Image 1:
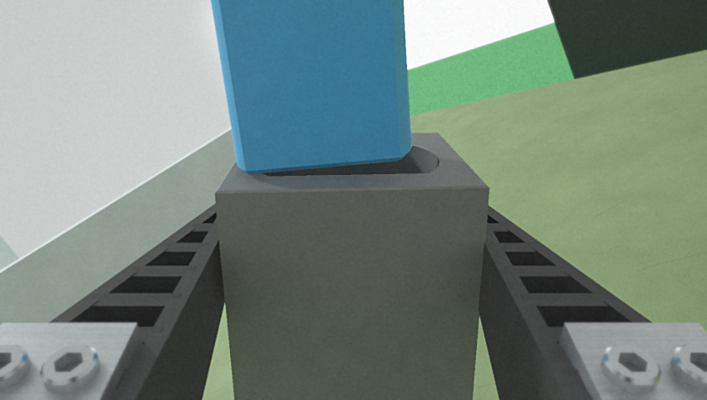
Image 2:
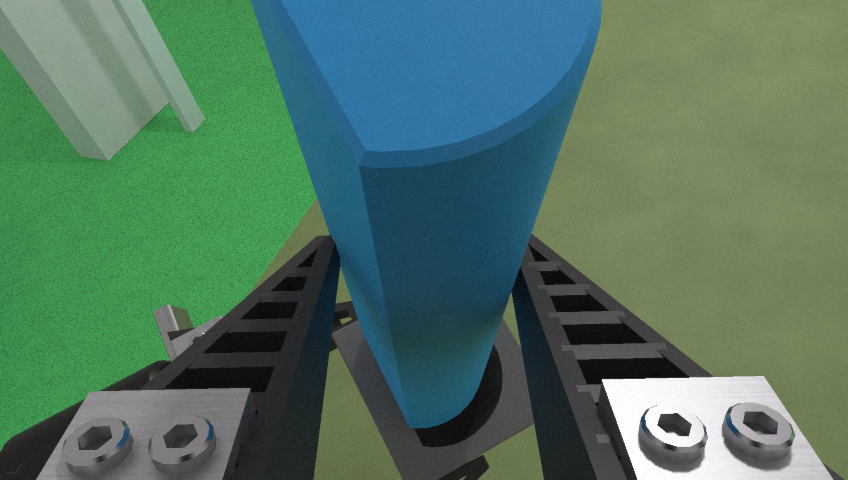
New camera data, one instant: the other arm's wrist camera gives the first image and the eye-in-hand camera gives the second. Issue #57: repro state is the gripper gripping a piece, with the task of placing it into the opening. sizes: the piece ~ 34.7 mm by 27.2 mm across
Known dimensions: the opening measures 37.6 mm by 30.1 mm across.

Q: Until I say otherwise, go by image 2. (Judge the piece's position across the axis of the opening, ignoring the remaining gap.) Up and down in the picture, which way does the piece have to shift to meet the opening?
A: Down
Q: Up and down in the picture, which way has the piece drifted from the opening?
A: Up
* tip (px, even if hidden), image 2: (418, 362)
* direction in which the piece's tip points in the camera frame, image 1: [0.09, 0.94, 0.33]
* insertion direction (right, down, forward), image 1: [0.01, 0.95, 0.32]
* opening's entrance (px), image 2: (433, 374)
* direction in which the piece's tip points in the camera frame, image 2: [0.01, 0.42, 0.91]
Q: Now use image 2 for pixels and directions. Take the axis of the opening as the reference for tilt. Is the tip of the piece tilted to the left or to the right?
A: The tip is tilted to the right.
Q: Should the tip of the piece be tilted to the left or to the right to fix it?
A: The tip should be tilted to the left.
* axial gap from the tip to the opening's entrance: 1 mm
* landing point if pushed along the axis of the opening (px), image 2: (418, 363)
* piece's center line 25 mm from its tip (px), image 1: (311, 24)
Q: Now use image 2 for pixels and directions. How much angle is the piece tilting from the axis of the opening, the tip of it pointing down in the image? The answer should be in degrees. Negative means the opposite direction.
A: 4.0
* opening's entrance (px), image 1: (347, 159)
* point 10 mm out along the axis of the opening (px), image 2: (435, 368)
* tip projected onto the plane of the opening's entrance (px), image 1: (325, 162)
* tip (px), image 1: (324, 155)
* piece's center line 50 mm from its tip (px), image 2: (414, 302)
